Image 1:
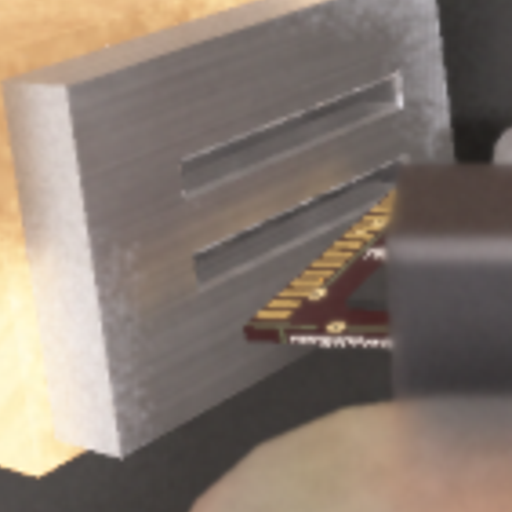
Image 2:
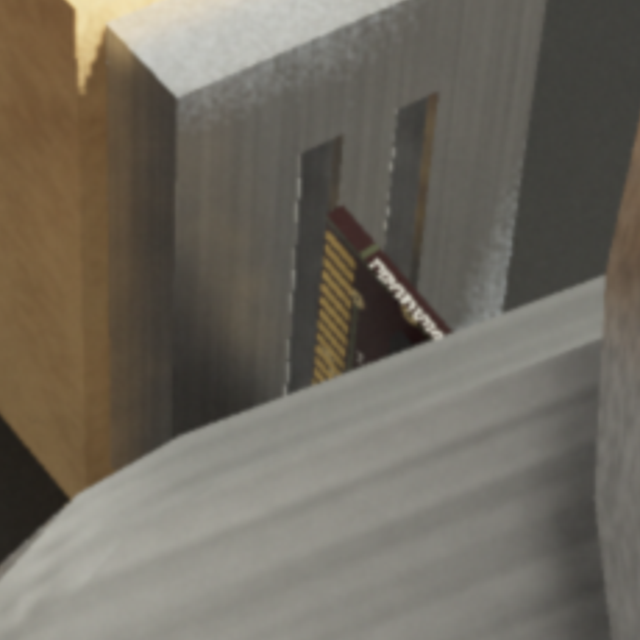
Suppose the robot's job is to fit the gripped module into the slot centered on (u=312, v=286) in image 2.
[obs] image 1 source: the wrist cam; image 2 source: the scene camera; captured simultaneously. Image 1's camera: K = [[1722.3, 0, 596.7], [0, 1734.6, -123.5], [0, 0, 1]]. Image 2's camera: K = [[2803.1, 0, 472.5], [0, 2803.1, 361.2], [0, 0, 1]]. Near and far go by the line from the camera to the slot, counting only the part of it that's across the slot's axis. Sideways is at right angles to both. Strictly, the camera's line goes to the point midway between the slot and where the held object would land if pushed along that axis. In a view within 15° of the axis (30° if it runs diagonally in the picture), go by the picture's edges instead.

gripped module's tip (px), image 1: (326, 257)
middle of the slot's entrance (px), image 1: (311, 218)
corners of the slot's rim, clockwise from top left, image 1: (197, 256), (406, 158), (410, 185), (201, 286)
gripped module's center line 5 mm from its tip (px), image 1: (366, 258)
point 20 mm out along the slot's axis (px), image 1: (455, 239)
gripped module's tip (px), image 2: (324, 307)
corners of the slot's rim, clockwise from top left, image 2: (305, 156), (337, 141), (318, 403), (289, 418)
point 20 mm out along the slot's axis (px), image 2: (456, 439)
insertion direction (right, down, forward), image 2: [-0.61, -0.63, 0.49]
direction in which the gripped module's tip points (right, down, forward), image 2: [-0.62, -0.71, 0.33]
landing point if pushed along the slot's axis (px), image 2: (289, 270)
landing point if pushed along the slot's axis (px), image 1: (292, 251)

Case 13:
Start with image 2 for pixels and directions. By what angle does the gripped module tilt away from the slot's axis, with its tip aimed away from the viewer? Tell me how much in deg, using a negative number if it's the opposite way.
-10

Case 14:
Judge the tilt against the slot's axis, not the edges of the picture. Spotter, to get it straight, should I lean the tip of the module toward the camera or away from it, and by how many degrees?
Away from the camera, 10°

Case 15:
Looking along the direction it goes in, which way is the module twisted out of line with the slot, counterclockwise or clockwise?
It's twisted 8° counterclockwise out of line.

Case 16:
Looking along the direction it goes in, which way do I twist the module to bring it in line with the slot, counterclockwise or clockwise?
Twist it 8° clockwise.

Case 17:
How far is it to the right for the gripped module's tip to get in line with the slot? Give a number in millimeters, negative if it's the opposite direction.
0

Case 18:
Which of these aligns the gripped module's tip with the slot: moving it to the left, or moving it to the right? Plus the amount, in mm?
0 mm

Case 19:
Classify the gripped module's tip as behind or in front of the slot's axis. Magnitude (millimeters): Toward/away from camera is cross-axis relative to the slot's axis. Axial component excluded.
4 mm in front

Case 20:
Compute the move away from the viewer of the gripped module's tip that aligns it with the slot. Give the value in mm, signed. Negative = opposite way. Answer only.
+4

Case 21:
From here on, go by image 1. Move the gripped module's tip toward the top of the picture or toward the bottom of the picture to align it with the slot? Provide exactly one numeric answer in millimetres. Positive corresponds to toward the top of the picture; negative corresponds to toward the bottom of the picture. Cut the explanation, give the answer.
+4
